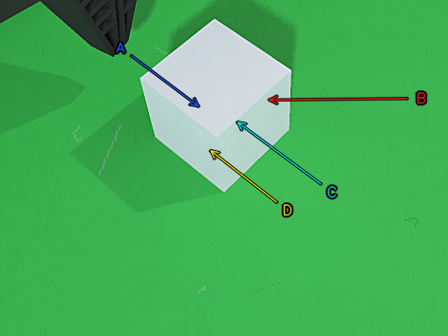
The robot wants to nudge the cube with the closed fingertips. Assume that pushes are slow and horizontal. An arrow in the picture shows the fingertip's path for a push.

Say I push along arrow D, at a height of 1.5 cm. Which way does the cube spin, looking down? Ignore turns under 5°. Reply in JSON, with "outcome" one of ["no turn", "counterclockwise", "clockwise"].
{"outcome": "clockwise"}
